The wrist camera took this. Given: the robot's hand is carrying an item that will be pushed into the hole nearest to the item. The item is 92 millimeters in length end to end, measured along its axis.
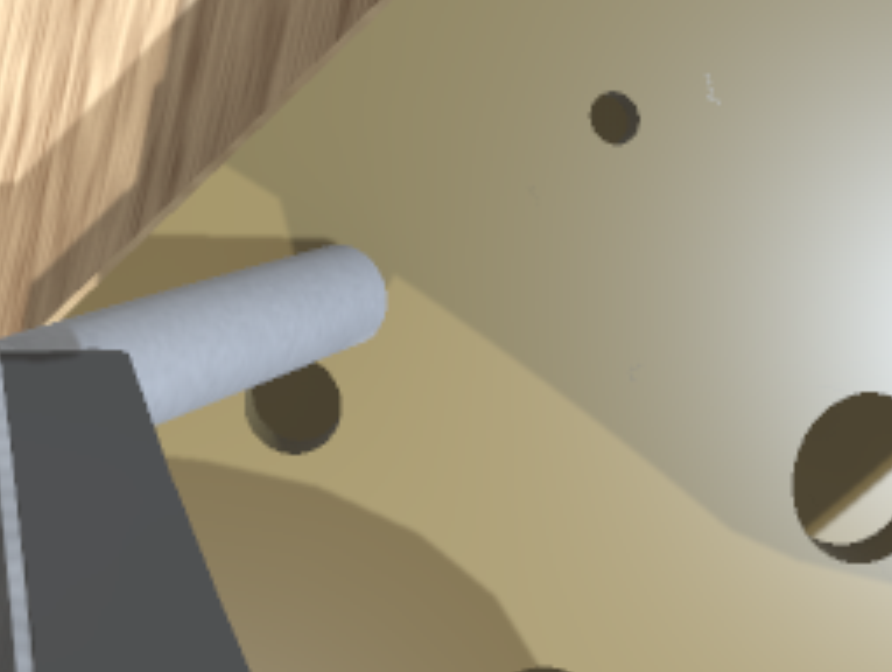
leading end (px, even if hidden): (348, 293)
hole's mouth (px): (292, 405)
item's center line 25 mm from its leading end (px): (166, 354)
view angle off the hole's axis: 12.2°
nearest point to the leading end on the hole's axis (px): (290, 409)
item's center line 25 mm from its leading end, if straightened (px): (329, 333)
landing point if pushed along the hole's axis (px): (348, 291)
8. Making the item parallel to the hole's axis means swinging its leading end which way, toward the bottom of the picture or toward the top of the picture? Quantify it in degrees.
down, 7.3°
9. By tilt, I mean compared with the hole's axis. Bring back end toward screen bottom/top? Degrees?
Toward screen top, 7.3°
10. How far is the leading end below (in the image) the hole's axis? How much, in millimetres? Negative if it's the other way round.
-10.3
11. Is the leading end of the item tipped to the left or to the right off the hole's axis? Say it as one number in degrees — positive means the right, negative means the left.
26.3
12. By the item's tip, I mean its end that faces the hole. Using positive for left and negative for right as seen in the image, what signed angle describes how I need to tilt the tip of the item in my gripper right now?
26.3°
